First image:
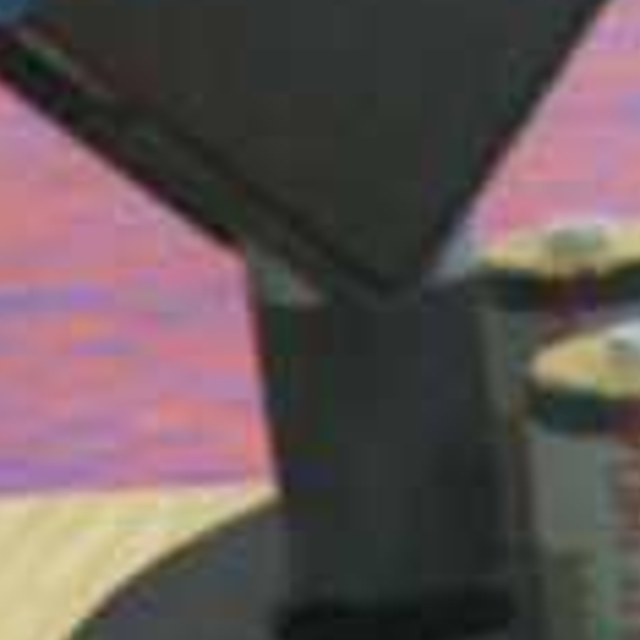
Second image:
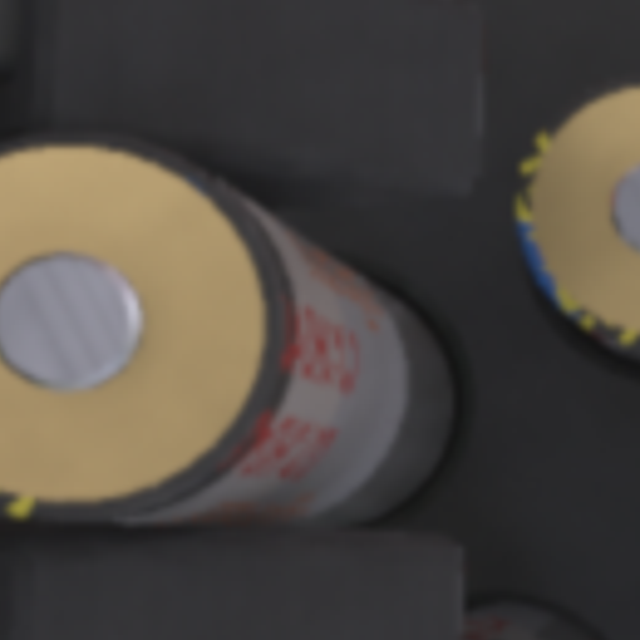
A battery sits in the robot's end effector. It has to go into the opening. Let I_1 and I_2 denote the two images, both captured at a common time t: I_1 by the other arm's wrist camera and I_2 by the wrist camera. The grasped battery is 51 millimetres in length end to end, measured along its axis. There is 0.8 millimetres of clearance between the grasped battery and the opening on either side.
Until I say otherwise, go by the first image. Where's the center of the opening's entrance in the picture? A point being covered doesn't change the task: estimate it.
(393, 609)
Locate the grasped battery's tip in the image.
(399, 572)
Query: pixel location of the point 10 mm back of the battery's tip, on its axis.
(379, 416)
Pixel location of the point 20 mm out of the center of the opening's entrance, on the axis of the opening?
(357, 296)
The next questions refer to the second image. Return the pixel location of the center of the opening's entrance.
(316, 399)
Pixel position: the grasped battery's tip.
(320, 403)
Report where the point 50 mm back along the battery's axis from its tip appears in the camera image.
(72, 323)
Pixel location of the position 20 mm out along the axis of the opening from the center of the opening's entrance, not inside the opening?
(243, 390)
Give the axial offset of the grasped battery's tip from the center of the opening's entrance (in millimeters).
2 mm
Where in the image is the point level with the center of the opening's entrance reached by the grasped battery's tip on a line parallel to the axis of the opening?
(327, 404)
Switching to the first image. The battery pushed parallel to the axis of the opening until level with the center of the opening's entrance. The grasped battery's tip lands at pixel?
(404, 608)
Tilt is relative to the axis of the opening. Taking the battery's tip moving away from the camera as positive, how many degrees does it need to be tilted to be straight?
2°
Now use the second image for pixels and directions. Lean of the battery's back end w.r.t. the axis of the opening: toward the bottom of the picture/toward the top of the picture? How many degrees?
Up, 2 degrees
